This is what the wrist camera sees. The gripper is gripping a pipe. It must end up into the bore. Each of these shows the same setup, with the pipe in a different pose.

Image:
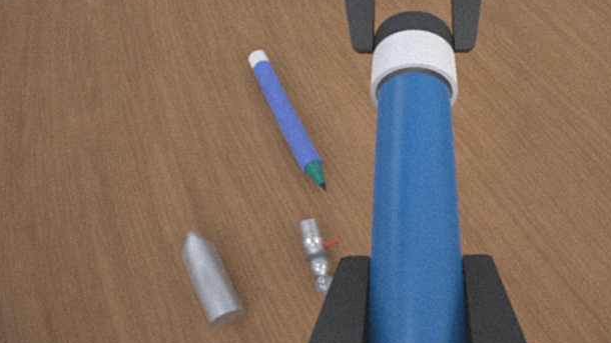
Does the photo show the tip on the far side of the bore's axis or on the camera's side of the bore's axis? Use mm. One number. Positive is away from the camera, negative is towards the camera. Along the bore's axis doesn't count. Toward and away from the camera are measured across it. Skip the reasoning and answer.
0

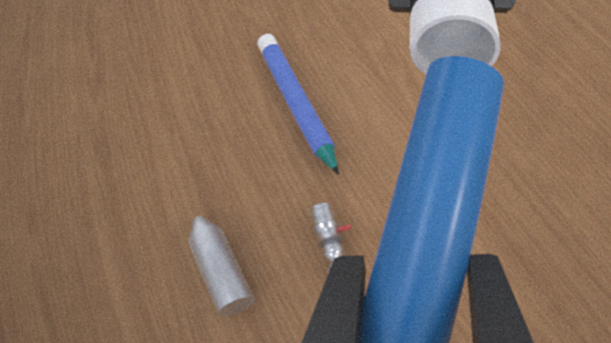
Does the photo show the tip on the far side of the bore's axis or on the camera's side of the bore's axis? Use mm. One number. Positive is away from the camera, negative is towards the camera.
1

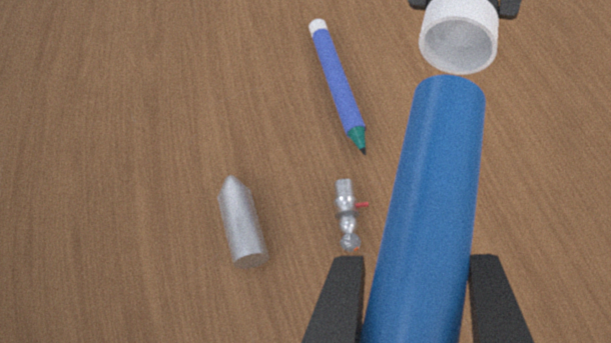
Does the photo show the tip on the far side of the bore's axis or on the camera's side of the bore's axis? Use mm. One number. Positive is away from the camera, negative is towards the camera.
0
